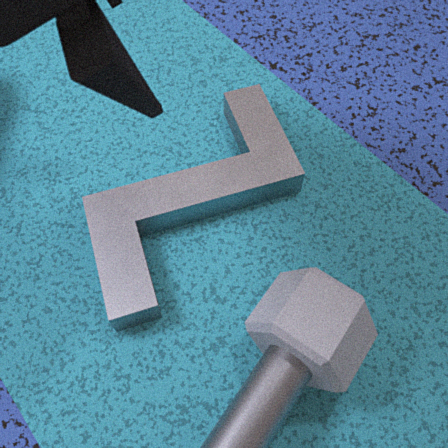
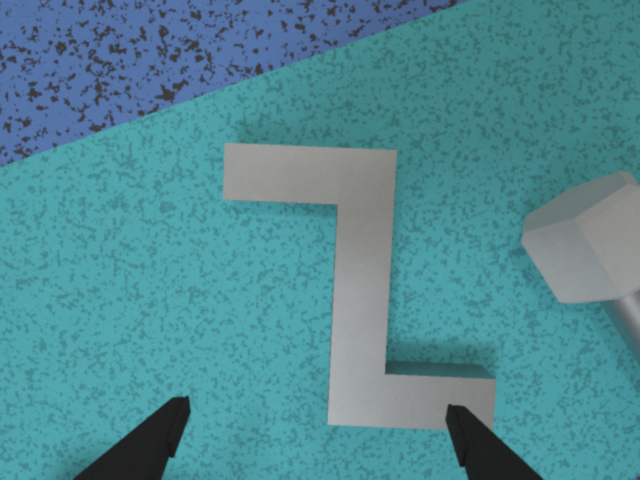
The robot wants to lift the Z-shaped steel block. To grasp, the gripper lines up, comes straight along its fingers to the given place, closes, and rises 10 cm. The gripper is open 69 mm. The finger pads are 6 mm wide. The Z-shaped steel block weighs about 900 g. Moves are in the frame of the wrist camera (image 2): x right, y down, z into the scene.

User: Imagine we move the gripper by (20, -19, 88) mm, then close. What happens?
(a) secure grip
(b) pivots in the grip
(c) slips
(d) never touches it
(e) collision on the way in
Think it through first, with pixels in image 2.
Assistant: Open fingertips: (287, 294) and (434, 298)
Their height above the table: 15 mm
Way in: clear.
The fingers overlap it by 6 mm from their tips.
Width at the pads: 25 mm
Once gripped, the pads press on it head-on.
Weight: about 900 g
Center of mass: (359, 286)
The pads can hold that.
Answer: a

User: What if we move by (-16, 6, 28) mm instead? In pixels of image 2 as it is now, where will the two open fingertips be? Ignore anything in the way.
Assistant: (167, 390) and (375, 397)

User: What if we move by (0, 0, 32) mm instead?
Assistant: (218, 368) and (419, 374)

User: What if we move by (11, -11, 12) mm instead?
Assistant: (239, 349) and (471, 356)

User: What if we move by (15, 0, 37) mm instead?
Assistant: (262, 365) and (457, 371)

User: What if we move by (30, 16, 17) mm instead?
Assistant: (303, 434) and (528, 441)

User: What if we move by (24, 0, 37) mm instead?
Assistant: (288, 364) and (483, 370)

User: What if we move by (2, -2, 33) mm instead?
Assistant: (223, 362) and (423, 368)
